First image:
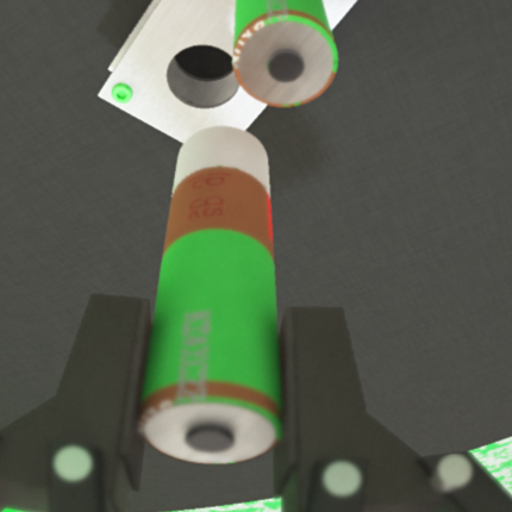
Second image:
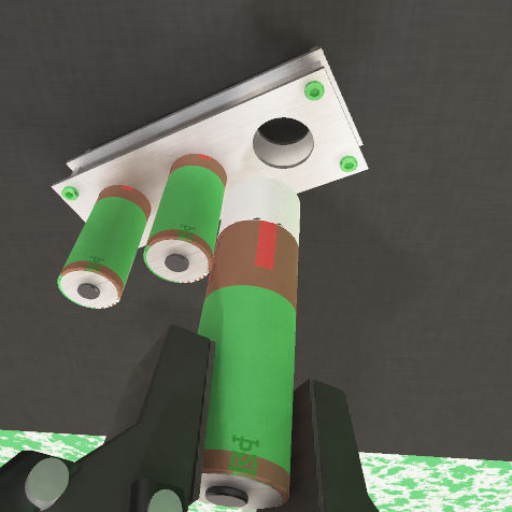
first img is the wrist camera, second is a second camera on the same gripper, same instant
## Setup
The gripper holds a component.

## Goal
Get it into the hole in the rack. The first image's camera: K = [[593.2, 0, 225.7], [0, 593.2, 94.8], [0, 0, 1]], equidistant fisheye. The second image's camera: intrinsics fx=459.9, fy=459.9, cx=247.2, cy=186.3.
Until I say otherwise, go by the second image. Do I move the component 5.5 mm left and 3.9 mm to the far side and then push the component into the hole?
Not yet. That move goes the wrong way. Tilt the component's tail end 2° right and 4° to the near side, pivoting on its tip. Shift the component 5.5 mm right and 3.9 mm to the far side. Then slide it straight in.

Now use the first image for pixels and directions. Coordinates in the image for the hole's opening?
[203, 77]

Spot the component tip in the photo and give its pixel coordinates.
[222, 163]

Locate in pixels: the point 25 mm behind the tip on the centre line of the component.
[219, 234]

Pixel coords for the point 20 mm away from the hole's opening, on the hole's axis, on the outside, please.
[198, 118]

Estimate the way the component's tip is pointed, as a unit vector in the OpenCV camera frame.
[0.02, -0.48, 0.88]

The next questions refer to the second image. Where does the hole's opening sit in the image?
[283, 144]

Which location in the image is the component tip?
[262, 204]

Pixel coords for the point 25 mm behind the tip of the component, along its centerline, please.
[253, 276]

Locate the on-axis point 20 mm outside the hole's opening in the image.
[282, 179]

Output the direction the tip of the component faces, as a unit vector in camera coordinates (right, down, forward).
[0.11, -0.67, 0.73]

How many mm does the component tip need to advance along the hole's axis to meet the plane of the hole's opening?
36.8 mm

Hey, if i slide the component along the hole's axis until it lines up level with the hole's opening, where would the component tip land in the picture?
[267, 134]

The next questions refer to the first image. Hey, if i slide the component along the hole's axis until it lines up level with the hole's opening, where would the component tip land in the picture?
[227, 80]

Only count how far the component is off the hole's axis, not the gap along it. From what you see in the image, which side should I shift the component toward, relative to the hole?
The left

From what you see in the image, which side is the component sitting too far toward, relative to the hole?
The right

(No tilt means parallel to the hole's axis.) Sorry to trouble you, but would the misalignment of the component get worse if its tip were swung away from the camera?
Yes

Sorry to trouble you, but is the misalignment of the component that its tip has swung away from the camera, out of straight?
Yes
